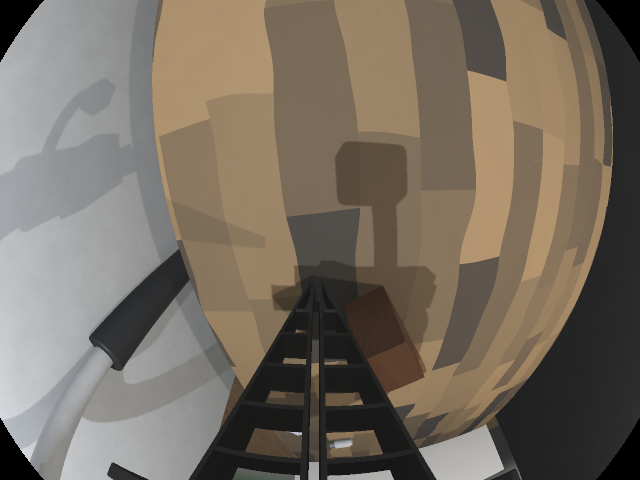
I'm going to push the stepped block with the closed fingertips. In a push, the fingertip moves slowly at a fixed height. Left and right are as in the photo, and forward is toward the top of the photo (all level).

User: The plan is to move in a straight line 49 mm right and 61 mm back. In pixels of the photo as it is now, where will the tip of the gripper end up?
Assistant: [379, 347]

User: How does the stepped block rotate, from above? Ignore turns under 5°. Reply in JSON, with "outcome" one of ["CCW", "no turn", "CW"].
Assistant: {"outcome": "no turn"}

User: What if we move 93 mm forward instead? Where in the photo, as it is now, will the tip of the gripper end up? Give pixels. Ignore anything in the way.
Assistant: [315, 127]

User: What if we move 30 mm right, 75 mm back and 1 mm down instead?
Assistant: [353, 359]
